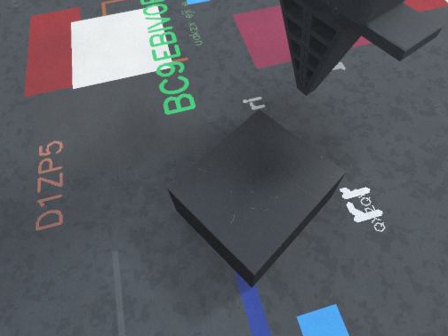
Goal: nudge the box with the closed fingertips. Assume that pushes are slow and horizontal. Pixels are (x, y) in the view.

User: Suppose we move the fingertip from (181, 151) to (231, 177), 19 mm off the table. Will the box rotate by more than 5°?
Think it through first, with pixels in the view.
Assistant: In the view, it goes mostly right.
The center of mass is at (255, 192).
The push's line passes through the center of mass.
Pushing right, through the center of mass, slides it with almost no turn.
Answer: No.
